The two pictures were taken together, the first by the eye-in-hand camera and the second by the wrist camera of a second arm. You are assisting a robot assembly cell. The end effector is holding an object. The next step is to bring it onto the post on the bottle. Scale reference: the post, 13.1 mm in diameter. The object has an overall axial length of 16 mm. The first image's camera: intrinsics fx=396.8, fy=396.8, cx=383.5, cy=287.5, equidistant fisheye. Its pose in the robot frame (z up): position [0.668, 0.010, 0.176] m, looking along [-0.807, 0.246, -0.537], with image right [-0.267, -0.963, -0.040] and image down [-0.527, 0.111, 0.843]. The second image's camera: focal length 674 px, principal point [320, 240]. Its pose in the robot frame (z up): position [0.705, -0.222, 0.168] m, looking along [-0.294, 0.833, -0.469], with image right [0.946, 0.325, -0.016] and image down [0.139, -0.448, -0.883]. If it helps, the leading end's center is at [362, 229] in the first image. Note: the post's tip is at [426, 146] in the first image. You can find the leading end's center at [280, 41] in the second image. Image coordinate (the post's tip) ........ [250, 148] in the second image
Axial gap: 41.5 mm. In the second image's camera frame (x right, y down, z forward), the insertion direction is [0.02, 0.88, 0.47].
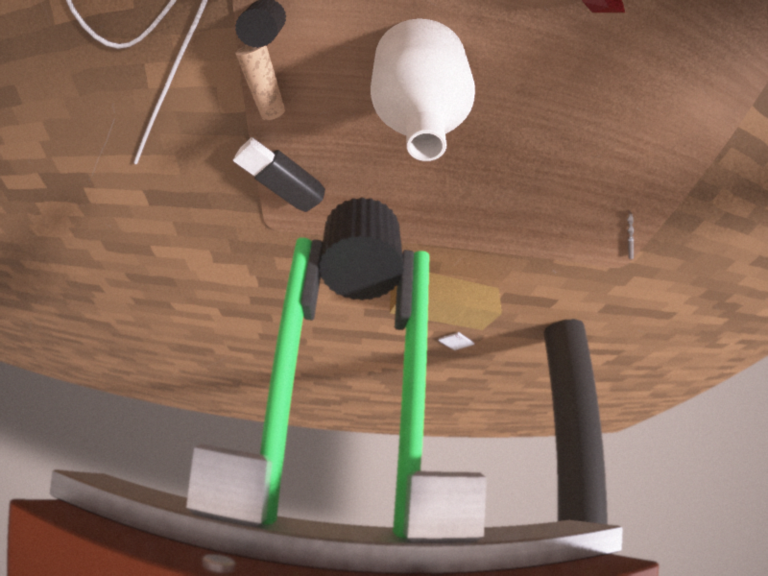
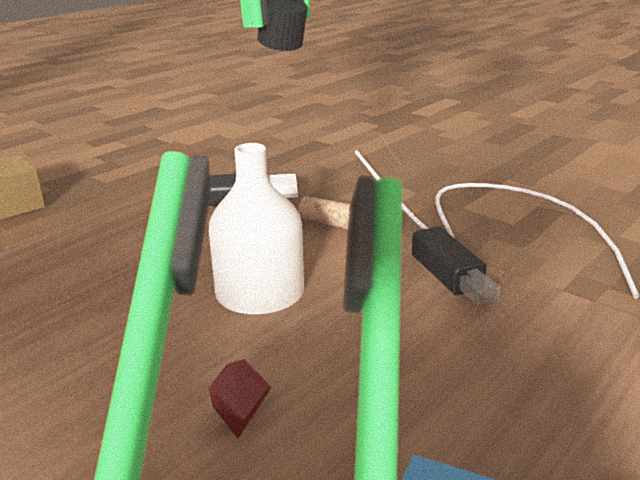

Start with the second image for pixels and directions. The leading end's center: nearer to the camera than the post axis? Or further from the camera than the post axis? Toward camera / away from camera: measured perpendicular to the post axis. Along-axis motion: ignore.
further
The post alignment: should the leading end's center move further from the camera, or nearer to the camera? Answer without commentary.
nearer
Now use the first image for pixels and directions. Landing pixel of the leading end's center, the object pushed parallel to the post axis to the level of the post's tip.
[372, 133]
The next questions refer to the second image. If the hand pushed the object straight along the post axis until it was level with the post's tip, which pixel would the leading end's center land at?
[284, 138]
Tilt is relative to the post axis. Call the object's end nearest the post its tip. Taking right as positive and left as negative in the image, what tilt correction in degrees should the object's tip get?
8°
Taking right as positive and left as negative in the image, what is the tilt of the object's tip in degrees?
-8°
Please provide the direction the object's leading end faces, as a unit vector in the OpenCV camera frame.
[-0.14, 0.77, 0.63]
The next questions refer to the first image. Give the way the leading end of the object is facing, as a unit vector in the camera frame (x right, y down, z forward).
[-0.03, -0.69, 0.72]
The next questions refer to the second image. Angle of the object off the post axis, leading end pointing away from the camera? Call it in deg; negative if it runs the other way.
+12
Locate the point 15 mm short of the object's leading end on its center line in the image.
[284, 4]
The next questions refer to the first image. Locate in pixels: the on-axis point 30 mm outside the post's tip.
[429, 211]
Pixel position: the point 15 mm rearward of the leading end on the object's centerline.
[361, 268]
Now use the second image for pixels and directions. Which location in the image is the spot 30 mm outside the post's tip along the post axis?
[245, 77]
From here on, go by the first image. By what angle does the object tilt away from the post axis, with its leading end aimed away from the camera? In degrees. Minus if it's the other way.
+14
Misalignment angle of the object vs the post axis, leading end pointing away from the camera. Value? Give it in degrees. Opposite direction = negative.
+14
